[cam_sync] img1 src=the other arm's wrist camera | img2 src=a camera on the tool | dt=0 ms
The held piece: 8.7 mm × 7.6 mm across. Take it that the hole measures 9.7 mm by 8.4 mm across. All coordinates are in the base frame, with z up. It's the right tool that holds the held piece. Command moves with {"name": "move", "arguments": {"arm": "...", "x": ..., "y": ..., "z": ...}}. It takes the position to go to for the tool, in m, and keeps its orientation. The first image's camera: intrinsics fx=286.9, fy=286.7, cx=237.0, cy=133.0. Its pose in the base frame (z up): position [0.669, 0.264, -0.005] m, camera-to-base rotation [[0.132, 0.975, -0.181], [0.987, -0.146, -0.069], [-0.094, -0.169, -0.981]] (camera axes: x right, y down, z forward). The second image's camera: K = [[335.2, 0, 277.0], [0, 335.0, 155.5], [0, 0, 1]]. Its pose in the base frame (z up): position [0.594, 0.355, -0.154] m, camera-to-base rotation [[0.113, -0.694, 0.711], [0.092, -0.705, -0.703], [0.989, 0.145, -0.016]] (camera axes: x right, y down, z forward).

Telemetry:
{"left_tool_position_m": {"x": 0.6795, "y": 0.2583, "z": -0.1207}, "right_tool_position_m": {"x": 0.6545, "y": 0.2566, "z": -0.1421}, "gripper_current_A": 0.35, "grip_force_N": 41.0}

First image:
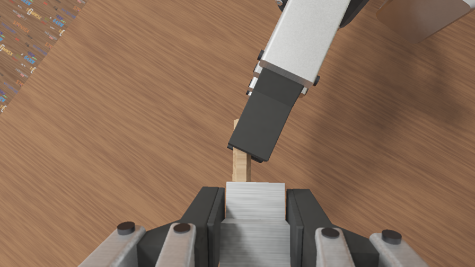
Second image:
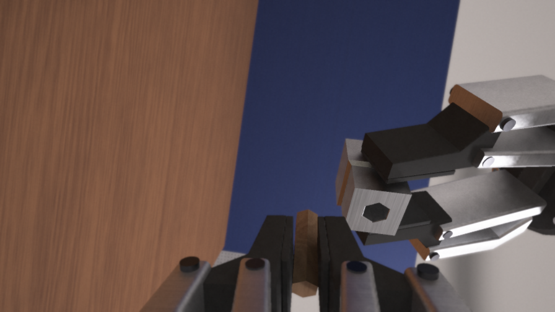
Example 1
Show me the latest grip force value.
41.0 N
